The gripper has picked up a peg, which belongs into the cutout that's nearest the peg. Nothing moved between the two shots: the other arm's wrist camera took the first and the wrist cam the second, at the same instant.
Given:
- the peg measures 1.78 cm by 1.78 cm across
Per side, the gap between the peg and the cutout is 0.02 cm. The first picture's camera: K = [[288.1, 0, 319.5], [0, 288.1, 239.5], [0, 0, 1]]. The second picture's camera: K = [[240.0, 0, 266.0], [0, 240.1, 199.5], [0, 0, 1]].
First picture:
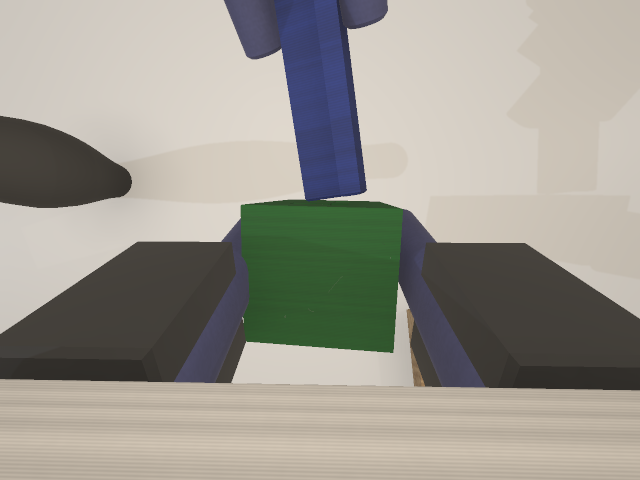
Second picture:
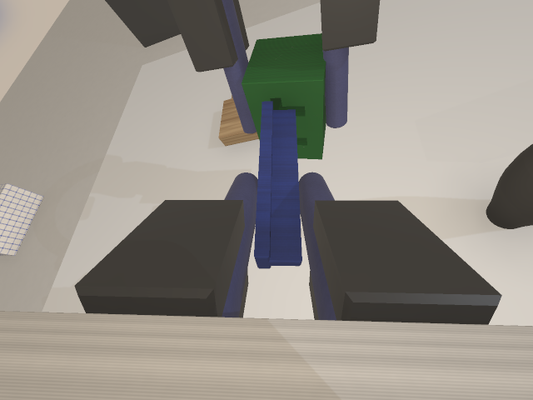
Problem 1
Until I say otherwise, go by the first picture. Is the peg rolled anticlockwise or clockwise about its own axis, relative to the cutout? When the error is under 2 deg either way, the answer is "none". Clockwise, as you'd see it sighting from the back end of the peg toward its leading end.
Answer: clockwise
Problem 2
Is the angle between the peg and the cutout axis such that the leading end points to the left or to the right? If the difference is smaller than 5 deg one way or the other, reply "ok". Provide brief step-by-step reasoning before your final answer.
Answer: Leading end at [335, 197]
50 mm back along its center line: [310, 20]
If it were straight, that would be at [340, 18]
The difference has a component of 29.9 px to the left
At about 3.54 px/mm, that's 29.9 / 3.54 = 8.4 mm
Its back end leans asin(8.4 / 50) = 10° that way, so its leading end points to the right
Answer: right
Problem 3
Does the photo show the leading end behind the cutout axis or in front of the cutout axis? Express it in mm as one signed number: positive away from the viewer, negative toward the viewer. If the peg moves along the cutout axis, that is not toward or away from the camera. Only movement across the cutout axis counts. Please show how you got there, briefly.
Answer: The first picture: leading end at [335, 197], cutout at [319, 203]
The second picture: leading end at [279, 113], cutout at [288, 111]
Let g be the gap along the axis, d the offset away from the first picture's camera, and s the offset to the right in the first picture
s ≈ 5.0 mm
In the first picture it looks 2.1 mm out along the axis: 1.0 g + 0.04 d = 2.1
In the second picture it looks 2.2 mm out along the axis: 0.69 g + 0.68 d + 0.25 s = 2.2
Solving: g = 2.1 mm, d = -0.8 mm
Answer: -0.8
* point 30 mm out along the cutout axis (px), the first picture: [321, 102]
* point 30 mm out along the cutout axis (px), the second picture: [279, 154]
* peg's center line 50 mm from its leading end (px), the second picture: [278, 191]
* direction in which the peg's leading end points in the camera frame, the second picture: [0.03, -0.88, 0.48]
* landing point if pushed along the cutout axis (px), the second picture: [279, 111]
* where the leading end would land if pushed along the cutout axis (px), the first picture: [335, 204]
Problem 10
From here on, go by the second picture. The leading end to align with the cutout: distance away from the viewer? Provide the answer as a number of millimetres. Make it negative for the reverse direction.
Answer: -1.2
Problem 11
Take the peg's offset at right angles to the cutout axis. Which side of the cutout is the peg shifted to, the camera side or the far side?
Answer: The far side, 1.2 mm.
